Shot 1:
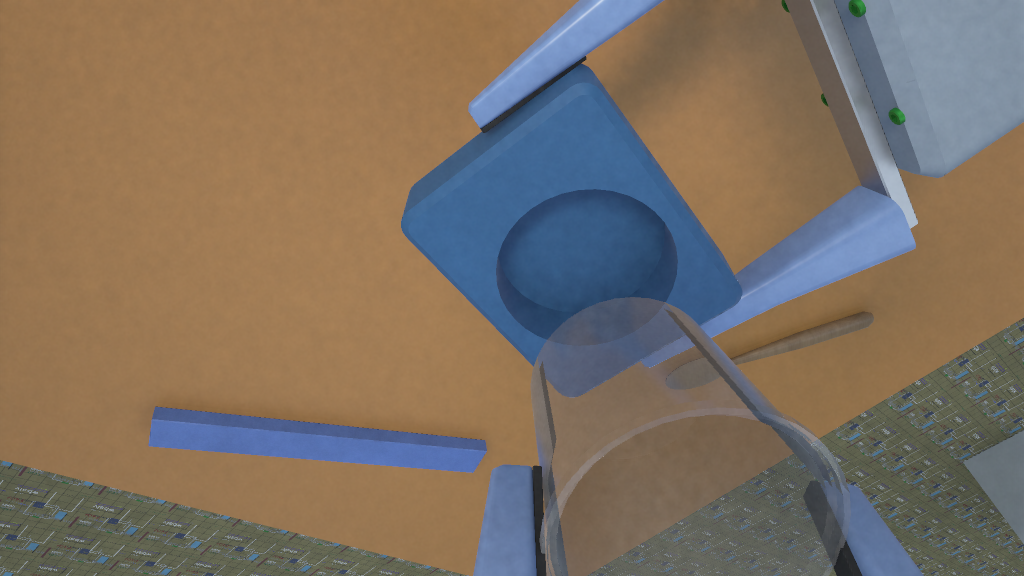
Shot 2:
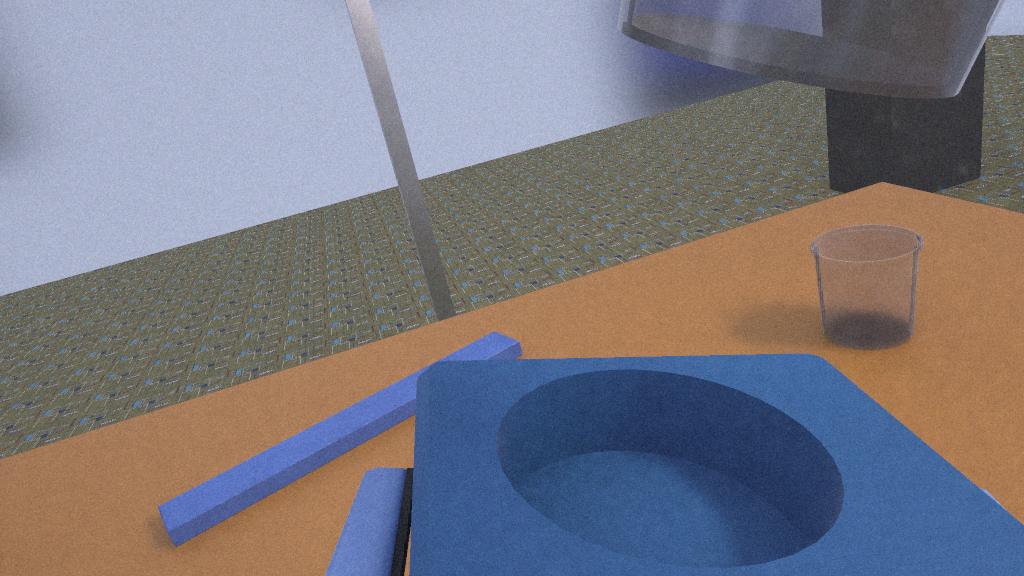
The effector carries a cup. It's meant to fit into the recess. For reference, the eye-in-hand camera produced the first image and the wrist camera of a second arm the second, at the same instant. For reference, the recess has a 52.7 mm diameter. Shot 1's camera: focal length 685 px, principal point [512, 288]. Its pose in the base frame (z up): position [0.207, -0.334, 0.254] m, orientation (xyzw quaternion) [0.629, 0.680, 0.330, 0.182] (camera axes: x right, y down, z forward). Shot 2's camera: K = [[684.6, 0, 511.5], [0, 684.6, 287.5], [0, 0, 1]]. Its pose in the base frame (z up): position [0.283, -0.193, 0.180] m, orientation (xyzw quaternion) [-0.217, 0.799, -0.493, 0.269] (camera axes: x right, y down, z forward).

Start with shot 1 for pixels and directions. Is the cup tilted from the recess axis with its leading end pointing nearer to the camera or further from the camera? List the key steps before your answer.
Leading end at [623, 383]
30 mm back along its center line: [665, 472]
If it were straight, that would be at [649, 495]
The difference has a component of 17.1 px nearer to the camera
At about 3.99 px/mm, that's 17.1 / 3.99 = 4.3 mm
Its rear end leans asin(4.3 / 30) = 8° that way, so its leading end points further from the camera
So: Further
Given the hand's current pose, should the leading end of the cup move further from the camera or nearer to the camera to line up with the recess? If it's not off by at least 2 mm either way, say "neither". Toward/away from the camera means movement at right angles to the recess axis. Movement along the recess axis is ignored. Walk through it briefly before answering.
Shot 1: leading end at [623, 383], recess at [586, 272]
Shot 2: leading end at [778, 52], recess at [662, 446]
Let g be the gap along the axis, d the offset away from shot 1's camera, and s the offset to the right in shot 1
s ≈ 3.1 mm
In shot 1 it looks 24.3 mm out along the axis: 0.52 g + 0.85 d - 0.01 s = 24.3
In shot 2 it looks 48.4 mm out along the axis: 0.85 g + 0.02 d - 0.53 s = 48.4
Solving: g = 59.1 mm, d = -7.5 mm
So: Further
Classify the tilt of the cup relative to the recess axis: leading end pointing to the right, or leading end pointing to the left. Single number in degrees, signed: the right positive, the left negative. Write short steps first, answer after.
Leading end at [623, 383]
30 mm back along its center line: [665, 472]
If it were straight, that would be at [649, 495]
The difference has a component of 19.8 px to the right
At about 5.88 px/mm, that's 19.8 / 5.88 = 3.4 mm
Its rear end leans asin(3.4 / 30) = 7° that way, so its leading end points to the left
So: -7
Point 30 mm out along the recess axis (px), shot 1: [599, 333]
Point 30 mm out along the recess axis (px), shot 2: [685, 266]
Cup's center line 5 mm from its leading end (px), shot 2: [792, 9]
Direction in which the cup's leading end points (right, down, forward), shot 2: [-0.13, 0.87, 0.48]
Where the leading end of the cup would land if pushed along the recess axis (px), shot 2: [712, 467]
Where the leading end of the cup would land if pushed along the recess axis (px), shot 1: [592, 247]
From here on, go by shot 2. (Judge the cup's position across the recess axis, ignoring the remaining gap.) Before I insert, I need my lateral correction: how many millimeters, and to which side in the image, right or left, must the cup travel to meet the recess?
7.8 mm, left
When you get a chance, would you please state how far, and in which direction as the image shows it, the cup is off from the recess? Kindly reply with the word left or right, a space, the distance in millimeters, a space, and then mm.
right 7.8 mm
